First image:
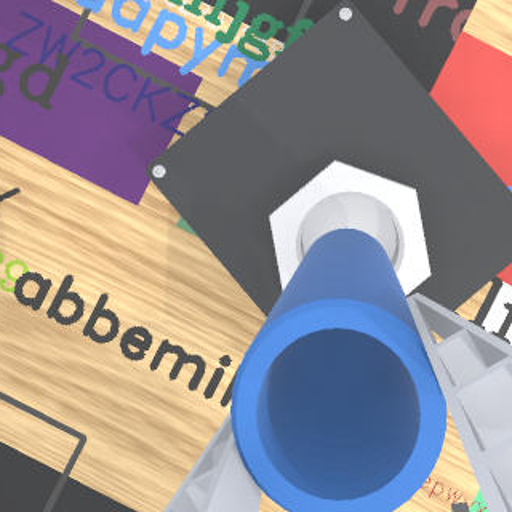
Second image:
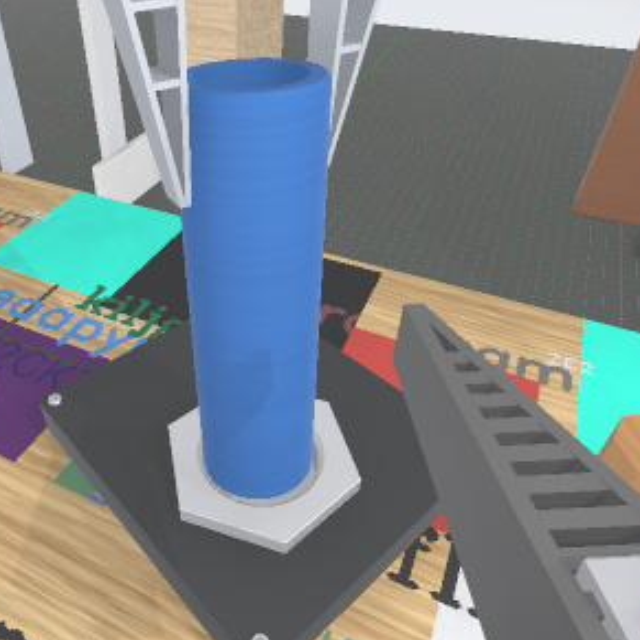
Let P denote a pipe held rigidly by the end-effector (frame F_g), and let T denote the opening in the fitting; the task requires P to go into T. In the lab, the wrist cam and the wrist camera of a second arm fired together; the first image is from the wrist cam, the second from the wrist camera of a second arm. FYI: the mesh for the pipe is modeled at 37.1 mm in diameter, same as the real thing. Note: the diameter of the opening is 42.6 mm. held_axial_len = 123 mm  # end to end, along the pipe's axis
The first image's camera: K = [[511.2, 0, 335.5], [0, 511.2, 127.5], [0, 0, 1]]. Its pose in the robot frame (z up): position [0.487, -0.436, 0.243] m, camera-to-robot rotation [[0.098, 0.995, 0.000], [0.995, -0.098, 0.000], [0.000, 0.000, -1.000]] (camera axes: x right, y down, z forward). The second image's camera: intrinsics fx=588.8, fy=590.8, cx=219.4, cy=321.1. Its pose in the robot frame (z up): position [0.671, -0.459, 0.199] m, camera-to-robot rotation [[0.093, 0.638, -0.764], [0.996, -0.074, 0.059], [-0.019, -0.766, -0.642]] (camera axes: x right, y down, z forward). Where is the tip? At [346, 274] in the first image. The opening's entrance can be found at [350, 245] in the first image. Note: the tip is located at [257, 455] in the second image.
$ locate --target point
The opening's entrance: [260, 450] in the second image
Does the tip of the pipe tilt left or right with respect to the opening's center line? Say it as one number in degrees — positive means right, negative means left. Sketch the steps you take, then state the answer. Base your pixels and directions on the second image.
Tip at [257, 455]
50 mm back along its center line: [254, 337]
If it were straight, that would be at [261, 347]
The difference has a component of 6.8 px left
At about 3.42 px/mm, that's 6.8 / 3.42 = 2.0 mm
Its tail end leans asin(2.0 / 50) = 2° that way, so its tip points right
Answer: 2

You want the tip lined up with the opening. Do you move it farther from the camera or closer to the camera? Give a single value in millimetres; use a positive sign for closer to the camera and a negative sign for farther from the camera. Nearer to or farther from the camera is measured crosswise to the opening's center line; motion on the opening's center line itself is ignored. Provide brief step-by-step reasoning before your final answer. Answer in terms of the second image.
The second image: tip at [257, 455], opening at [260, 450]
The first image: tip at [346, 274], opening at [350, 245]
Let g be the gap along the axis, d the offset away from the second image's camera, and s the offset to the right in the second image
s ≈ -1.0 mm
In the second image it looks -1.6 mm out along the axis: 0.61 g + 0.79 d = -1.6
In the first image it looks 11.1 mm out along the axis: 0.23 g - 0.96 d + 0.19 s = 11.1
Solving: g = 9.6 mm, d = -9.5 mm
Answer: -9.5

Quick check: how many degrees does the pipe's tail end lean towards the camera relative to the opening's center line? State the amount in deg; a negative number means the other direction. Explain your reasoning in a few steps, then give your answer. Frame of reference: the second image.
Tip at [257, 455]
50 mm back along its center line: [254, 337]
If it were straight, that would be at [261, 347]
The difference has a component of 10.5 px farther from the camera
At about 2.29 px/mm, that's 10.5 / 2.29 = 4.6 mm
Its tail end leans asin(4.6 / 50) = 5° that way, so its tip points closer to the camera
Answer: -5
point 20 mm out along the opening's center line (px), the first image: [351, 257]
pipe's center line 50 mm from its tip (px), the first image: [344, 304]
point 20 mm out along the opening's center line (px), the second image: [261, 414]
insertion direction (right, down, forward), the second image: [0.02, 0.77, 0.64]
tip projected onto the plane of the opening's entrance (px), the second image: [256, 472]
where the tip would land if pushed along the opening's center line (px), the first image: [346, 267]
